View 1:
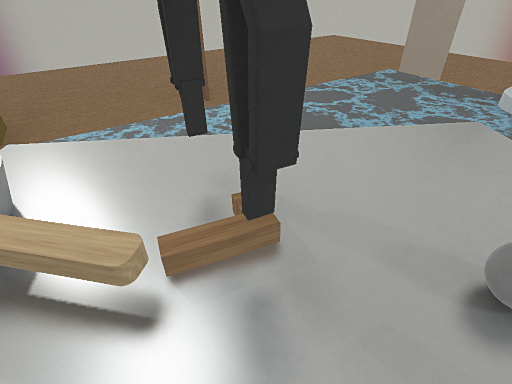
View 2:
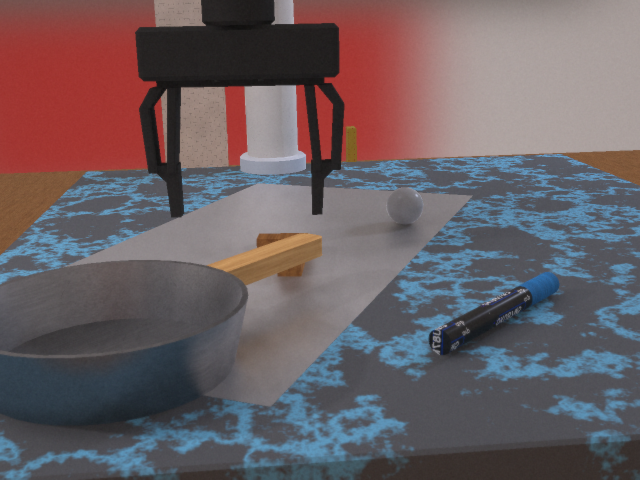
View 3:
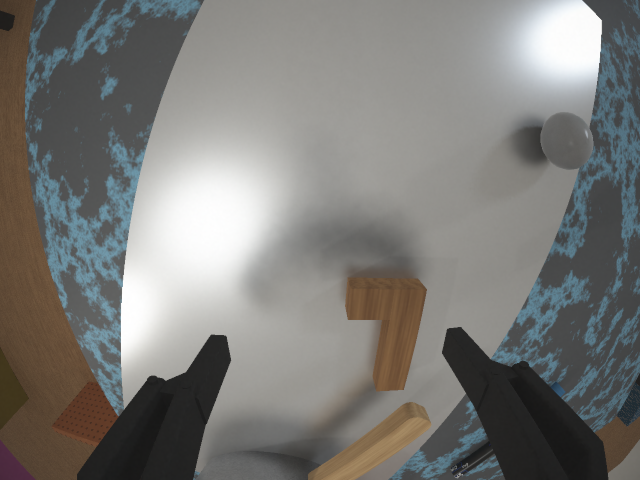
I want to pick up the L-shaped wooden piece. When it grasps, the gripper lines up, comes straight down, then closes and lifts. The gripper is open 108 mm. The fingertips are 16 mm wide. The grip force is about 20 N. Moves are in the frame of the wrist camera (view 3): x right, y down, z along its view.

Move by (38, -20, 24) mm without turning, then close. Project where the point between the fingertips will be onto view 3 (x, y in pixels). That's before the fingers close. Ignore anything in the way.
(405, 298)

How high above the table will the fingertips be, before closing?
11 mm

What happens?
It's held firmly, and lifts cleanly.

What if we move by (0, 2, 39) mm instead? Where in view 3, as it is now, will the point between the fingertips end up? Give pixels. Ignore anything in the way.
(335, 330)

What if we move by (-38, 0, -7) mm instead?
(258, 353)

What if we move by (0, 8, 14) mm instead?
(337, 354)

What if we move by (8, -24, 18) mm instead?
(352, 294)

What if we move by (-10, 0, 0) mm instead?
(318, 349)
